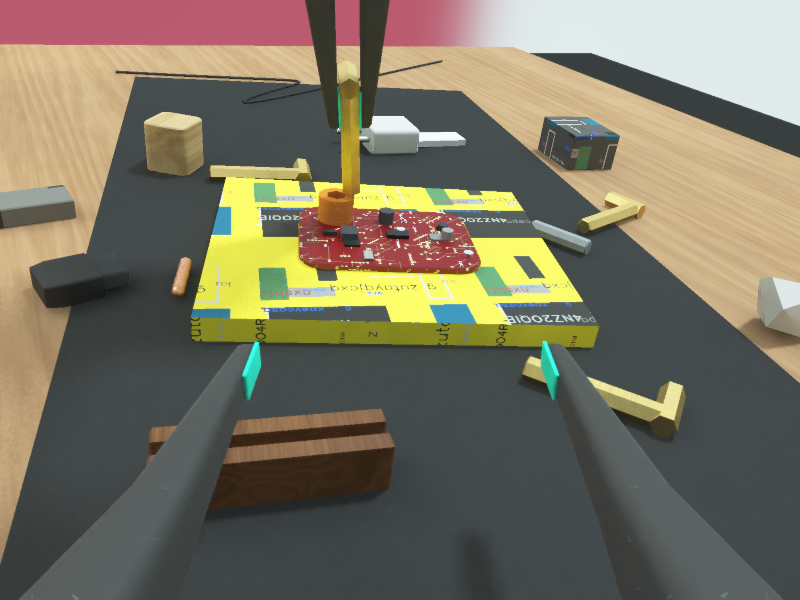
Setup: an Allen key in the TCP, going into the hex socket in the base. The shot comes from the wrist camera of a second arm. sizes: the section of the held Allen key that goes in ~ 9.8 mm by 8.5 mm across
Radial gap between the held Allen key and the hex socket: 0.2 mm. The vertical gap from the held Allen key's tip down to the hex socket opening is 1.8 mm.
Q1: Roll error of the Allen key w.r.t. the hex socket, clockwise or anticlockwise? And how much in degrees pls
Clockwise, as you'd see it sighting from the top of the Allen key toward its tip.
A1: 0°
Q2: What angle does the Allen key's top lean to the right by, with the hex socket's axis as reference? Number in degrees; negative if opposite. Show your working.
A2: Tip at (351, 191)
50 mm back along its center line: (349, 94)
If it were straight, that would be at (358, 90)
The difference has a component of 9.2 px to the left
At about 2.21 px/mm, that's 9.2 / 2.21 = 4.2 mm
Its top leans asin(4.2 / 50) = 5° that way, so its tip points to the right
Answer: -5
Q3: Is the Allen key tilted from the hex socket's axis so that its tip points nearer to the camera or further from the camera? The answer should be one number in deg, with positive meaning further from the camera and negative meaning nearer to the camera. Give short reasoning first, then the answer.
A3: If it were straight, the Allen key would be seen about 68° from end-on
It's seen about 61° from end-on
Its top leans 68 - 61 = 7° nearer to the camera, so its tip points further from the camera
Answer: 7
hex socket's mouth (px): (336, 194)
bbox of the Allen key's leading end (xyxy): [343, 187, 358, 195]
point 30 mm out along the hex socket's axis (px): (340, 135)
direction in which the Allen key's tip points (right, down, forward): [-0.03, 0.79, 0.61]
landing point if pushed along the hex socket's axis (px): (351, 195)
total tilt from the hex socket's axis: 8°
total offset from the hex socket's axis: 7.2 mm
